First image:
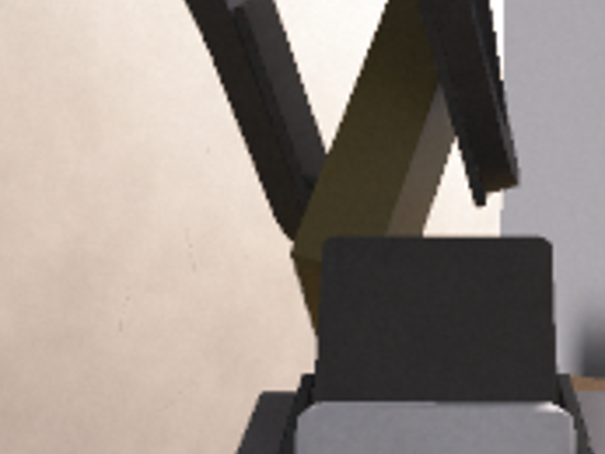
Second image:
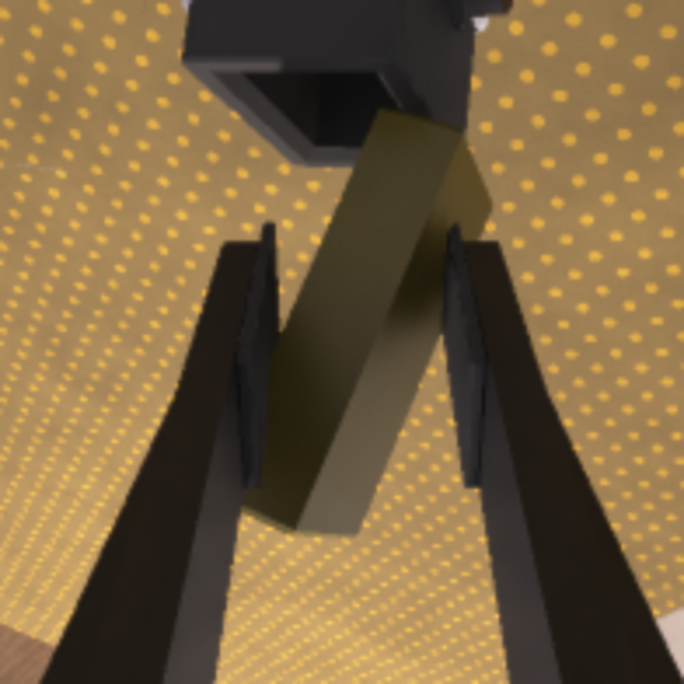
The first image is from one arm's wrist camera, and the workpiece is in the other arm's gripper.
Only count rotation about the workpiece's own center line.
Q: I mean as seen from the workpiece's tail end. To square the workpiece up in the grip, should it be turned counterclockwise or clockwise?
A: clockwise
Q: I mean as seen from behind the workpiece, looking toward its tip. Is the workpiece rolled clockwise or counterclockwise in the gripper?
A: counterclockwise
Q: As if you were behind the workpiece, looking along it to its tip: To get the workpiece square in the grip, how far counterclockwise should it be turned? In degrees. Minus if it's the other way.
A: -16
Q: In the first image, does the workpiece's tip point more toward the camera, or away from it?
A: toward
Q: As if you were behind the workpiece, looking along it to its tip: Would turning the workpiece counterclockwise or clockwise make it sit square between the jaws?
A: clockwise
